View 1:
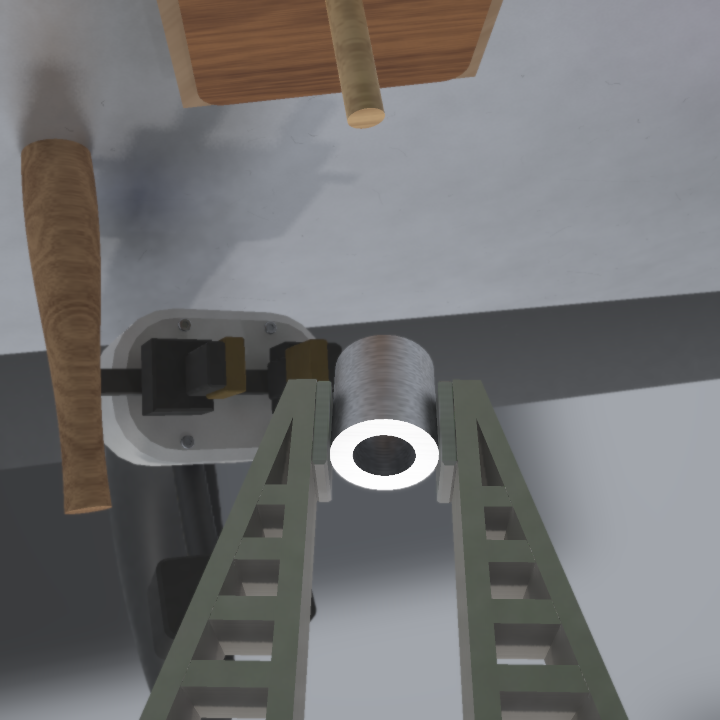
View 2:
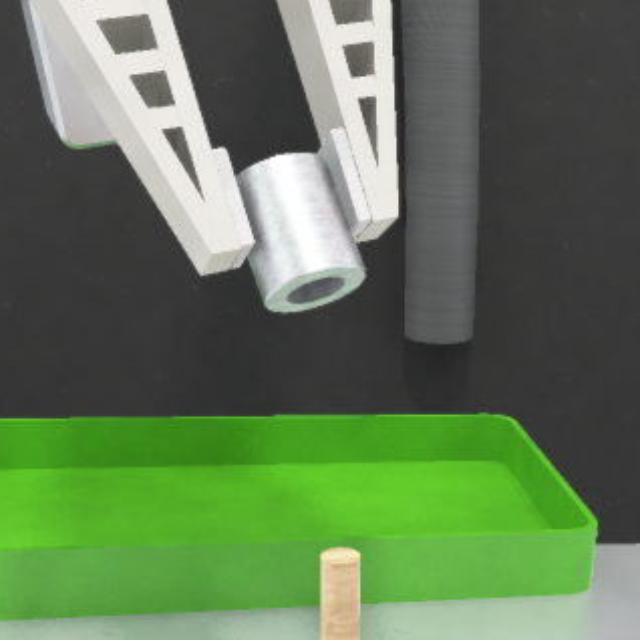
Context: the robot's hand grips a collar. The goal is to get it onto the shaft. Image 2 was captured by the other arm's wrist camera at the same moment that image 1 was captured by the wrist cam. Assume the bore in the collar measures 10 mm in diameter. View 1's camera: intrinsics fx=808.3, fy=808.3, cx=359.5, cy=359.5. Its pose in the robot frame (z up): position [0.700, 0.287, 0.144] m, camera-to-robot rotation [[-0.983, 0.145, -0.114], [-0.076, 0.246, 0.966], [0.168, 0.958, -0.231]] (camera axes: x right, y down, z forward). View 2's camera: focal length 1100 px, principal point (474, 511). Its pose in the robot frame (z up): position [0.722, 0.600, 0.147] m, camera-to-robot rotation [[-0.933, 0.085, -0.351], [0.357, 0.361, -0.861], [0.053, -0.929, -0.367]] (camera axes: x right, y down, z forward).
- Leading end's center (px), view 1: (384, 370)
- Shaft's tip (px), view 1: (366, 118)
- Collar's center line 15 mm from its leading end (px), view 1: (384, 434)
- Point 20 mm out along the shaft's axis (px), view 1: (384, 216)
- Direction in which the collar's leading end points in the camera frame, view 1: [0.02, -0.69, 0.73]
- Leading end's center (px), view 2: (316, 290)
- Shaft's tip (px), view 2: (340, 555)
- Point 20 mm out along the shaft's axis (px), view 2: (341, 450)
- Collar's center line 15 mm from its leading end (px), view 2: (286, 205)
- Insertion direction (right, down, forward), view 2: [-0.05, 0.93, 0.37]
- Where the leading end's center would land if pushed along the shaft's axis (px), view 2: (316, 562)
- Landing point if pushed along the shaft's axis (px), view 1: (340, 126)
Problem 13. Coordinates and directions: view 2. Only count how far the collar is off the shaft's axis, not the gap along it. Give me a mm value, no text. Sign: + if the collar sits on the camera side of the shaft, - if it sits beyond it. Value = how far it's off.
2.8
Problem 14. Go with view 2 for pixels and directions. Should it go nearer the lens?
No
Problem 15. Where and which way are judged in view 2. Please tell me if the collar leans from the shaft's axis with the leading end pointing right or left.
Right
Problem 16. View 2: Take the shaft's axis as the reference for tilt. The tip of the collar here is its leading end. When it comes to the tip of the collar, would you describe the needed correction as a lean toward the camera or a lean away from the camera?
Away
